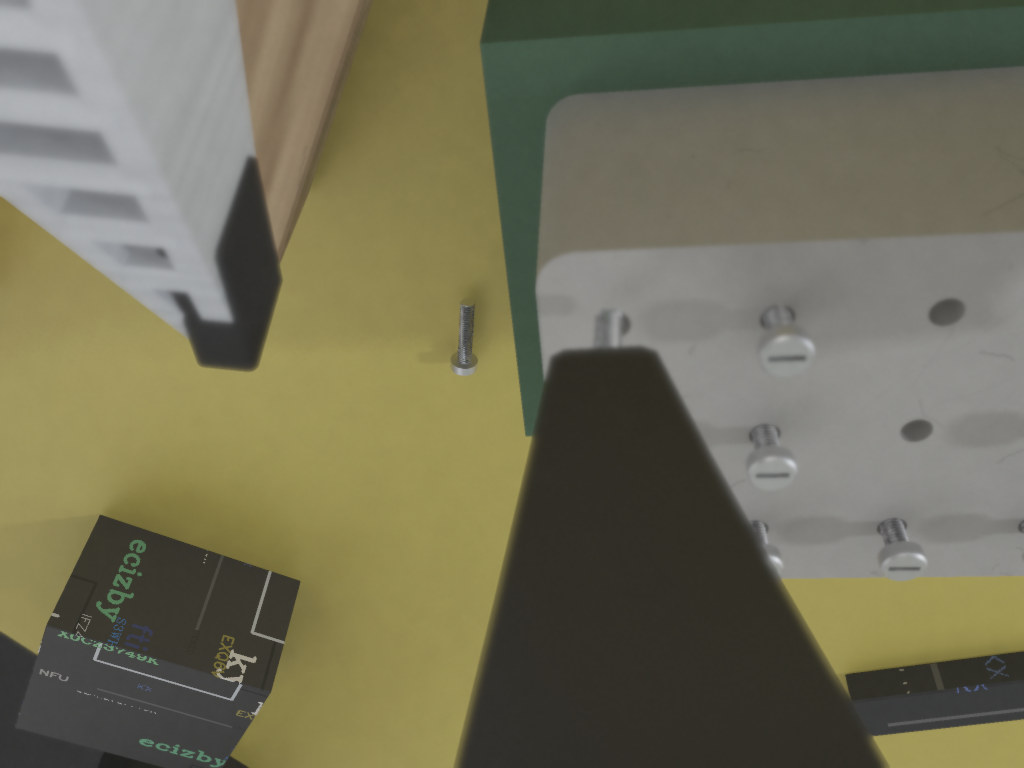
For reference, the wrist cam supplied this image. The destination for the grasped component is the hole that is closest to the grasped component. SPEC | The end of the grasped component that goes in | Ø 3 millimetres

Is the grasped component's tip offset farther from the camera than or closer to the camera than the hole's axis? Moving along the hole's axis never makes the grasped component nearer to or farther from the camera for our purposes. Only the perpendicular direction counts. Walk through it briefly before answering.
Tip at [608, 318], hole at [614, 325]
Gap along the axis ≈ 2.5 mm
Pushed straight in, it lands at [608, 304]
Its miss has a component of 21.0 px closer to the camera
Scale that way ≈ 7.2 px/mm
Offset = 21.0 / 7.2 = 2.9 mm
Answer: Closer
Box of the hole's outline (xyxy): [597, 311, 630, 338]
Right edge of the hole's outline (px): [631, 324]
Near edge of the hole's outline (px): [613, 311]
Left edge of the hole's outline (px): [597, 325]
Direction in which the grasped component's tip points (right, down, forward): [0.12, -0.63, 0.77]
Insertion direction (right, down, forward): [0.06, -0.66, 0.75]
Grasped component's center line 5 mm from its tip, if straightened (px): [609, 348]
